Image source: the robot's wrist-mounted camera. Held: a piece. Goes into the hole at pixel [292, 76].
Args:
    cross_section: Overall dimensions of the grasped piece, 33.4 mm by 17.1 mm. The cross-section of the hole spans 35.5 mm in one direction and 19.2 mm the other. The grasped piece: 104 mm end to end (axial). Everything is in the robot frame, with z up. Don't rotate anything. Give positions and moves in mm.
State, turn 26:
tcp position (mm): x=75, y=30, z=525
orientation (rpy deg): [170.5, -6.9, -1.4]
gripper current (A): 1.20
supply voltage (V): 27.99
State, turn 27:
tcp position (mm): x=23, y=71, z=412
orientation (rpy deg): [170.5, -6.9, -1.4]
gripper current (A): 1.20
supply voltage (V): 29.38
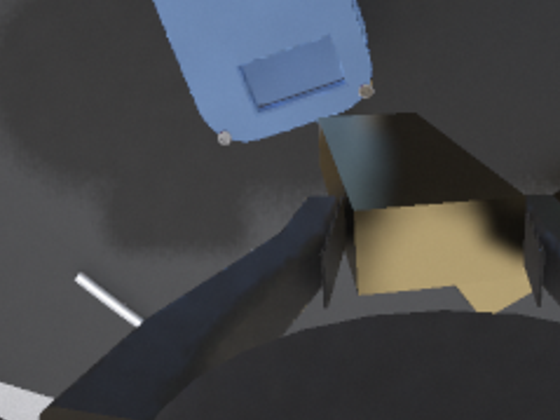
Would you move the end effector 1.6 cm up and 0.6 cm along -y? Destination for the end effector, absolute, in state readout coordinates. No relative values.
x=23, y=65, z=428

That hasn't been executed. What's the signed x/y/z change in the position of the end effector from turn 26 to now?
x=-52, y=41, z=-113

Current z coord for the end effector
412 mm
